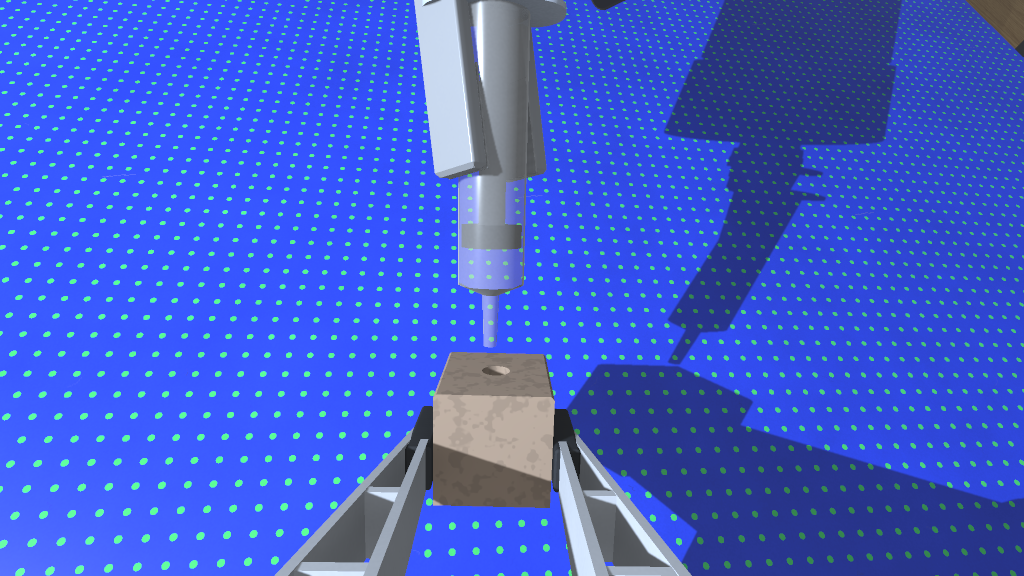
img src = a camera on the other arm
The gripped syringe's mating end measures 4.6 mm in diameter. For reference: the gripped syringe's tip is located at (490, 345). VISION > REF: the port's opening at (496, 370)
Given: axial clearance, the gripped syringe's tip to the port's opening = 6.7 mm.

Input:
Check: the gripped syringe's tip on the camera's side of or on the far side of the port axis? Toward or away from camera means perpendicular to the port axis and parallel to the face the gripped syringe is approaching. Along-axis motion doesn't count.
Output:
Far side
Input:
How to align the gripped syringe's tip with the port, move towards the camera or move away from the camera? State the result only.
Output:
Towards
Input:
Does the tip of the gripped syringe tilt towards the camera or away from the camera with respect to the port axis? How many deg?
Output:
Towards, 1°
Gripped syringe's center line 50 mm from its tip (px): (492, 163)
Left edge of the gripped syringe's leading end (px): (483, 345)
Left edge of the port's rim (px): (482, 370)
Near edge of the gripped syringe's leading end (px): (489, 347)
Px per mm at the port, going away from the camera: 1.2
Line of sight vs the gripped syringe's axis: 74°
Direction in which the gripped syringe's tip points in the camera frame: [-0.02, 0.99, 0.16]
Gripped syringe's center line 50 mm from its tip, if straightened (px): (493, 163)
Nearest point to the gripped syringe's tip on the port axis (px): (496, 347)
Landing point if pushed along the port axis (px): (489, 368)
